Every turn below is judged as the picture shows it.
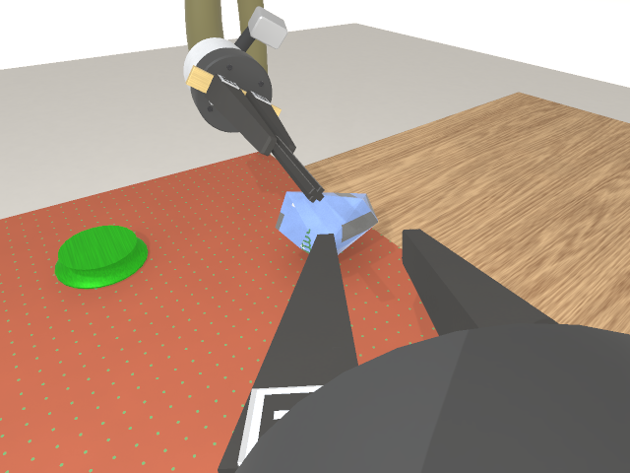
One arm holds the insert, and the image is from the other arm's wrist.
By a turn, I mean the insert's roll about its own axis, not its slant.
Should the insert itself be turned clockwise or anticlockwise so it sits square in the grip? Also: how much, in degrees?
14° anticlockwise
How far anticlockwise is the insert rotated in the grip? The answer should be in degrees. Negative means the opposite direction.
-14
